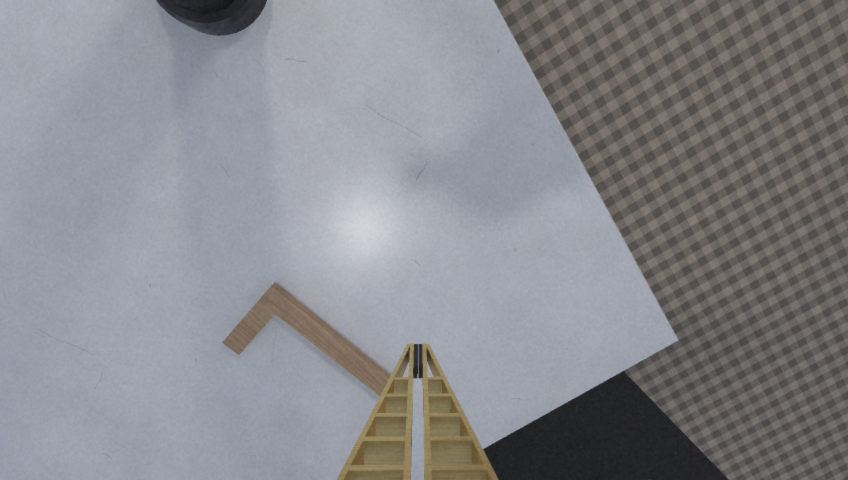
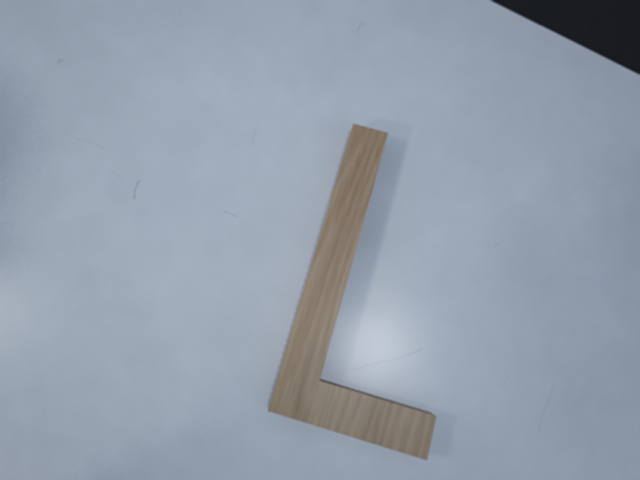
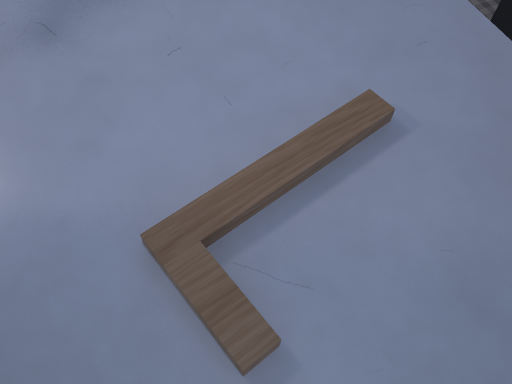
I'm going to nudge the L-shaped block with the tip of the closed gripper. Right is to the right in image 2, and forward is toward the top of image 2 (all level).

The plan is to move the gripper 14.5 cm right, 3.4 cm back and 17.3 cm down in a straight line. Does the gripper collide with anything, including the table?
No
